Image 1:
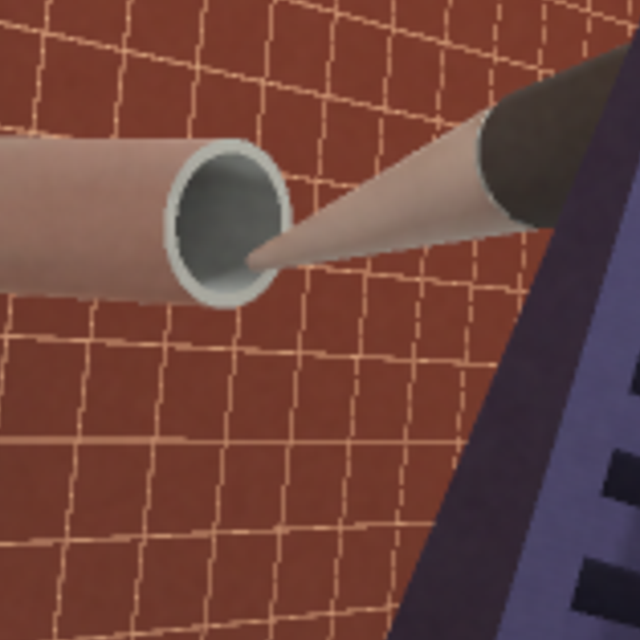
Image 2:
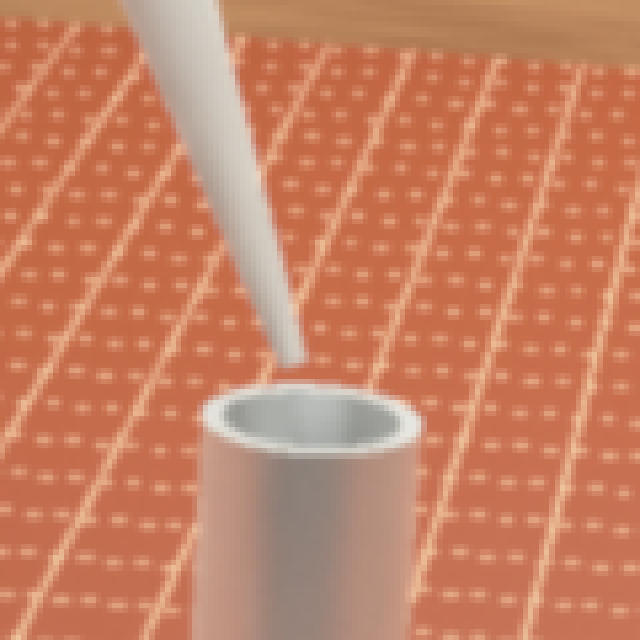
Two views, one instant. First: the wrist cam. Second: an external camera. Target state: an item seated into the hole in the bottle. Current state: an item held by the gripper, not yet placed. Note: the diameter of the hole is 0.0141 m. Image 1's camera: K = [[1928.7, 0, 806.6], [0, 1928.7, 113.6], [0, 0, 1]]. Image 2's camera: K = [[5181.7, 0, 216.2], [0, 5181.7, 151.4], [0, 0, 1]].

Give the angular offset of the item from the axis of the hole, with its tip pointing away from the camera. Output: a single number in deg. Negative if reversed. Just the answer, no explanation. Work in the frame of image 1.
23

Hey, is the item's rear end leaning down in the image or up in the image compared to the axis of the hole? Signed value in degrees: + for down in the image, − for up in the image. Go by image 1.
-10

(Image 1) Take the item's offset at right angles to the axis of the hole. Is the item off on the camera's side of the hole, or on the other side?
the camera's side
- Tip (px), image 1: (257, 261)
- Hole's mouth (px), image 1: (230, 223)
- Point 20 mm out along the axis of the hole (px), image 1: (383, 228)
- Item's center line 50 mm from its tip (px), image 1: (511, 168)
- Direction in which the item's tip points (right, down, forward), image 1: [-0.61, 0.20, 0.76]
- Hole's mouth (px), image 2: (311, 418)
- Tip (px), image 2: (293, 363)
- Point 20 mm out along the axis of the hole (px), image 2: (325, 169)
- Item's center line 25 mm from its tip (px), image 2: (187, 53)
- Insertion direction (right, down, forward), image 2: [-0.05, 0.96, 0.27]
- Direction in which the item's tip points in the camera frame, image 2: [0.32, 0.94, 0.05]
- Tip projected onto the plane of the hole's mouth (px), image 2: (289, 432)
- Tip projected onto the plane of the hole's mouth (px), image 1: (216, 259)
